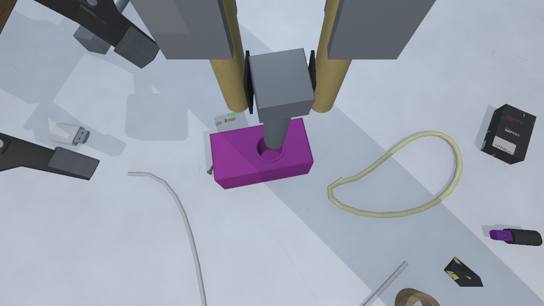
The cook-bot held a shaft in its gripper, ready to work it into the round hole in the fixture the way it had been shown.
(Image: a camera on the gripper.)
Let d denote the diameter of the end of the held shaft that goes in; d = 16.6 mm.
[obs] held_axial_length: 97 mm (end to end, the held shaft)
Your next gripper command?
Swing the shaft's top 2 degrees left and 8 degrees away from the camera, pivoting on its bottom. Shift the shaft 4.2 mm left and 4.6 mm toward the camera. Then push it straight in.

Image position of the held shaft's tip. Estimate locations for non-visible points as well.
(274,139)

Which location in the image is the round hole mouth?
(269,146)

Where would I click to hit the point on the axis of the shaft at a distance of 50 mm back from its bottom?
(276,117)

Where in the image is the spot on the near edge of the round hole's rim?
(270,158)

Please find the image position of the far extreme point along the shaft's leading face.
(273,129)

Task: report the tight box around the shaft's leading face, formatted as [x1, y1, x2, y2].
[263, 129, 284, 149]

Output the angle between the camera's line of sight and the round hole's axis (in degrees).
21 degrees

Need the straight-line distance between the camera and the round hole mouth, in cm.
19.0 cm

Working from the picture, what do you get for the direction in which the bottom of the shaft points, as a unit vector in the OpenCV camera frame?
[-0.02, 0.20, 0.98]

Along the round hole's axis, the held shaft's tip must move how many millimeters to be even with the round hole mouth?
4.2 mm

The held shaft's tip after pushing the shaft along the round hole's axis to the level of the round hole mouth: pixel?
(274,141)

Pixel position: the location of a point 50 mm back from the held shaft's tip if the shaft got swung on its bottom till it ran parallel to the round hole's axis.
(273,106)
